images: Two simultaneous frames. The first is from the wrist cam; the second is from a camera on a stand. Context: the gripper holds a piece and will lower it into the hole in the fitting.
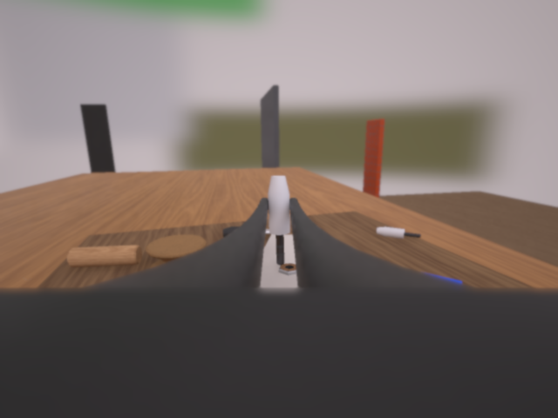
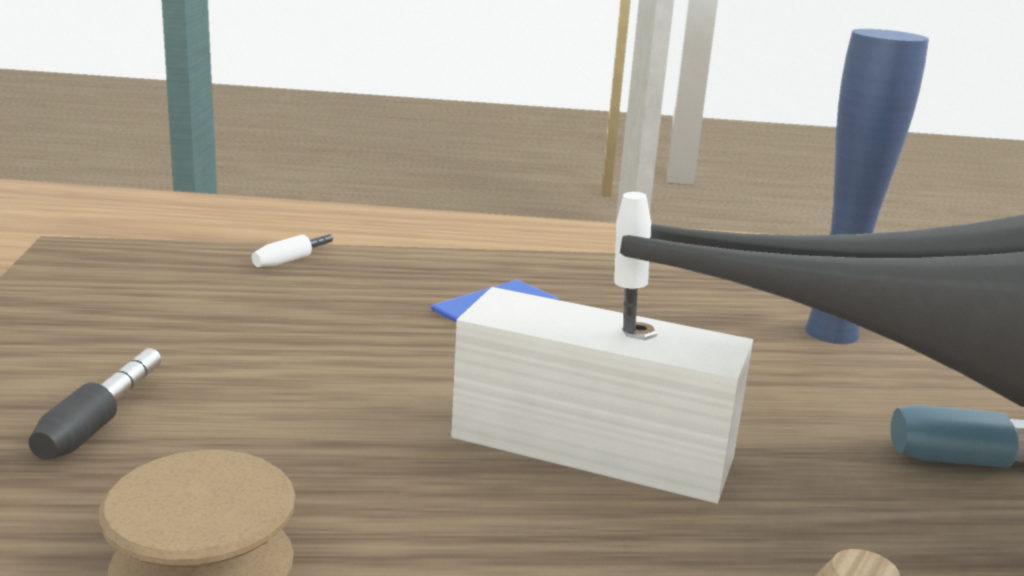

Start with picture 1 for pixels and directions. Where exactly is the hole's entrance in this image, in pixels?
[289, 267]

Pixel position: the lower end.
[280, 264]

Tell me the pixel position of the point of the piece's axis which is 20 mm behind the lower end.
[279, 218]

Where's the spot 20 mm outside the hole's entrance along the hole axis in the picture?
[289, 221]

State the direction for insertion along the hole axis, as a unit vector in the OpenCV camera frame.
[0.01, 0.97, 0.23]

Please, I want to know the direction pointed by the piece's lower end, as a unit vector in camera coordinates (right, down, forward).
[0.03, 0.99, 0.17]

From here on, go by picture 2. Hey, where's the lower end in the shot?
[629, 331]

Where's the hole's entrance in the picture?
[640, 327]

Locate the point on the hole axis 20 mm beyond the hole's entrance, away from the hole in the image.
[648, 257]

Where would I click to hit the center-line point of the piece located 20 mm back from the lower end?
[632, 260]

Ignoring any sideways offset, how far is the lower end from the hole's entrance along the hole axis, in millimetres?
0 mm

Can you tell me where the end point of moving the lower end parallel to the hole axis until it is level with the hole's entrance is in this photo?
[629, 331]

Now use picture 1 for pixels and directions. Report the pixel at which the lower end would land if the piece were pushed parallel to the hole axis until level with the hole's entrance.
[280, 264]

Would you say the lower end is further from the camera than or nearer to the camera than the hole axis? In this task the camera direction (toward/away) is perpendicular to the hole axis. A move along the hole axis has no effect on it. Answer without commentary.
Further

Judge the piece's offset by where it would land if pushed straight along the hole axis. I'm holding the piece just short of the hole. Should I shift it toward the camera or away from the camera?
I should shift it toward the camera.

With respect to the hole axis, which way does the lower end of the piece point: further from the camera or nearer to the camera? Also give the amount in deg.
Nearer, 4 degrees

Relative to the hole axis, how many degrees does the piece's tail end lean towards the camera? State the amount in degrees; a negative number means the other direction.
-4

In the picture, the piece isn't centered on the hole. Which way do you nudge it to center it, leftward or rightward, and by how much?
Rightward, 4 mm

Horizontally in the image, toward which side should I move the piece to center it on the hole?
The right.

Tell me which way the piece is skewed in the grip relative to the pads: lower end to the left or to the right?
Right

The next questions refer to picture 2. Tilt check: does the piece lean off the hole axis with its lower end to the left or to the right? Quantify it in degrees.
Right, 4 degrees

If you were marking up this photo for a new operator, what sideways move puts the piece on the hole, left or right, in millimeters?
Right, 3 mm

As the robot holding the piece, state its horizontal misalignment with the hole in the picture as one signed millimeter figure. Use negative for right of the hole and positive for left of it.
+3 mm

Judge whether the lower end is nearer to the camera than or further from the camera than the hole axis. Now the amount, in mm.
Nearer, 4 mm

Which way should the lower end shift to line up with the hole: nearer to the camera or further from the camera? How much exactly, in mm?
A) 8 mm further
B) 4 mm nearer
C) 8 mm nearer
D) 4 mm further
D
